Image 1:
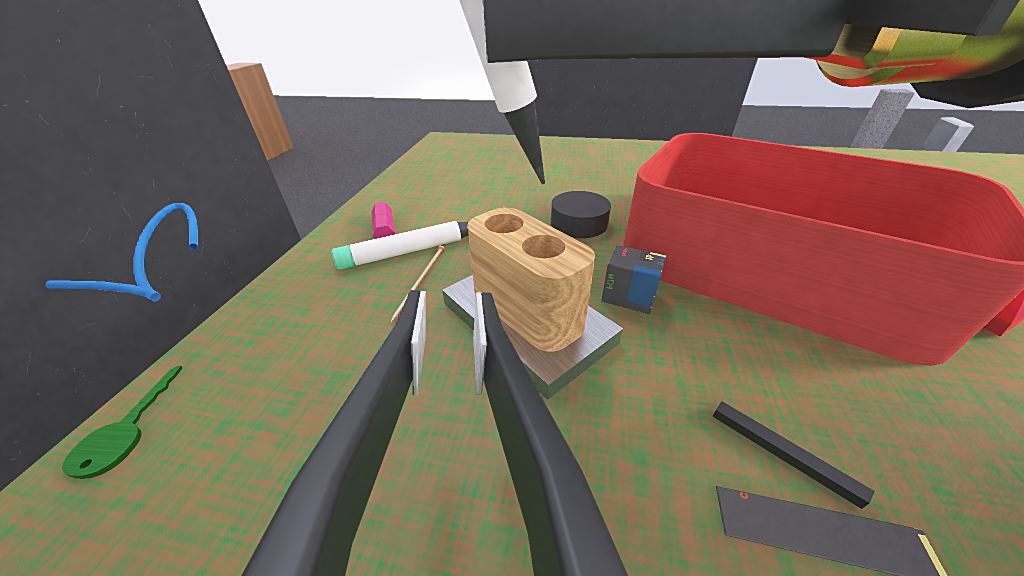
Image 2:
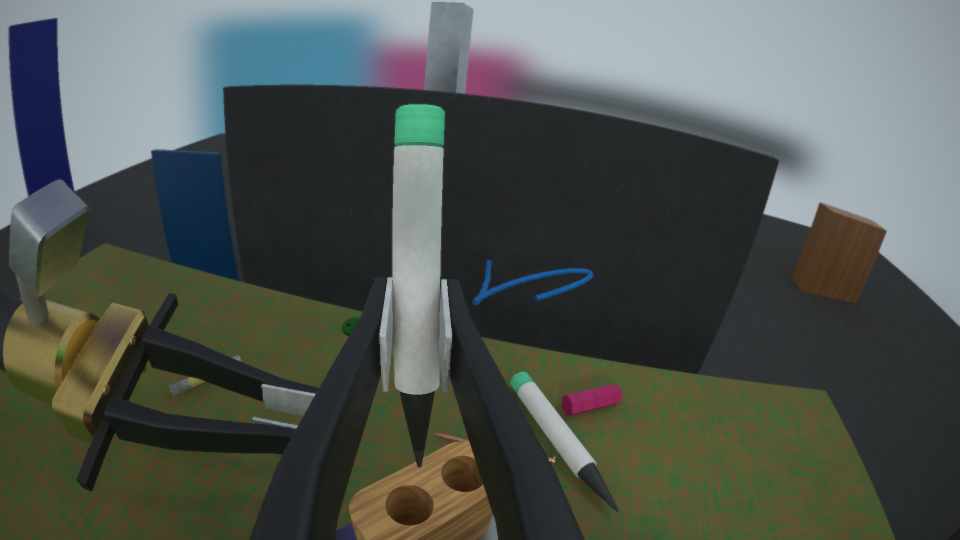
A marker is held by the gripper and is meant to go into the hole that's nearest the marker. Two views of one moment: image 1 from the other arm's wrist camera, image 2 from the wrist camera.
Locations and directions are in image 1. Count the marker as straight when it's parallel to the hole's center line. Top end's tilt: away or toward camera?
toward
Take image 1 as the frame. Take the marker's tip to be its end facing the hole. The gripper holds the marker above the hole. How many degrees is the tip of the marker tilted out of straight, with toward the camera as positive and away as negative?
-5°
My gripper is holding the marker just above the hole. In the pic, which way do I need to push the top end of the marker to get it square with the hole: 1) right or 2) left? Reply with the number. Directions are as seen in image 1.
1
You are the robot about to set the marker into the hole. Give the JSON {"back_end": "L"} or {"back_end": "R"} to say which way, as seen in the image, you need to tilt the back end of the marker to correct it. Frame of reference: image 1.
{"back_end": "R"}
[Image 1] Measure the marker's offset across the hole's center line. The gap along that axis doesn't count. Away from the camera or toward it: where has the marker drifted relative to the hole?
Away from it
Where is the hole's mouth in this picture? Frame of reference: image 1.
(543, 246)
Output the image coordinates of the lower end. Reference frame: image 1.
(543, 183)
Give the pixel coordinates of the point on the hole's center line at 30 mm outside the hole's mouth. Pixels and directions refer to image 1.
(545, 187)
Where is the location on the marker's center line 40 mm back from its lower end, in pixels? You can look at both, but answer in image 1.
(513, 90)
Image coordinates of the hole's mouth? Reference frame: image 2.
(409, 504)
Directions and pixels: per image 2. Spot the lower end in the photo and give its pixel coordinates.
(419, 466)
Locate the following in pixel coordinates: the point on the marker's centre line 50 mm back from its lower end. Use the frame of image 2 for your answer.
(416, 345)
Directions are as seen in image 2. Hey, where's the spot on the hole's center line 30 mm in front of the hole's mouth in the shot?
(407, 466)
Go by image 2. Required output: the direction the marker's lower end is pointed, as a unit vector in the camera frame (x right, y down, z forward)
[-0.03, 0.98, 0.18]
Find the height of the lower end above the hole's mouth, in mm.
30 mm
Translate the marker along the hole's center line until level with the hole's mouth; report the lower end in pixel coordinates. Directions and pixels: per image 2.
(419, 504)
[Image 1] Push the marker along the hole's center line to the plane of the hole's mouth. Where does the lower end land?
(541, 241)
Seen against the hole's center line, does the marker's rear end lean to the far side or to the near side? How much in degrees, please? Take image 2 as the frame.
far side, 19°
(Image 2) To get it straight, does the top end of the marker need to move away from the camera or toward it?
Toward
